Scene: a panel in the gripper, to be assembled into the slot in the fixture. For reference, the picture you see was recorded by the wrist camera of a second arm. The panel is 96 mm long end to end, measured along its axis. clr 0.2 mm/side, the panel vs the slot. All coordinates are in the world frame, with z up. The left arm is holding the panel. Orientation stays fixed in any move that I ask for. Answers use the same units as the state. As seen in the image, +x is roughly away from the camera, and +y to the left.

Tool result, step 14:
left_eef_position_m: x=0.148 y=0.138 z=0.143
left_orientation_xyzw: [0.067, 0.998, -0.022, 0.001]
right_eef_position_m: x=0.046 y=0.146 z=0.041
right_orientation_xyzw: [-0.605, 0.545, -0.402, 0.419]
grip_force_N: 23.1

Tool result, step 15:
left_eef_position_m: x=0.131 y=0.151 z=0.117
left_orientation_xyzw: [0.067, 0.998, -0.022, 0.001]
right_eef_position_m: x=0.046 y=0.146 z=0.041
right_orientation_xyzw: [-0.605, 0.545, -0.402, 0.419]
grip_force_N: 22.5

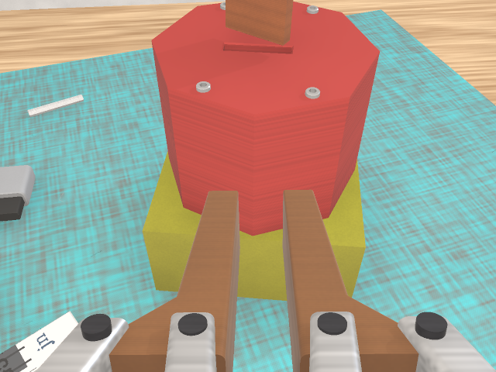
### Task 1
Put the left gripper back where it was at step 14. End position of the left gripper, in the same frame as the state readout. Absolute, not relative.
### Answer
x=0.148 y=0.138 z=0.143
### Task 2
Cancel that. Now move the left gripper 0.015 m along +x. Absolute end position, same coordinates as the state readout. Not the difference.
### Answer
x=0.146 y=0.151 z=0.117
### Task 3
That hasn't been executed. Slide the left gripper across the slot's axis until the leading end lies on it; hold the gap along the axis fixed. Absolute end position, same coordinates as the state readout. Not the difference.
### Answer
x=0.128 y=0.151 z=0.117
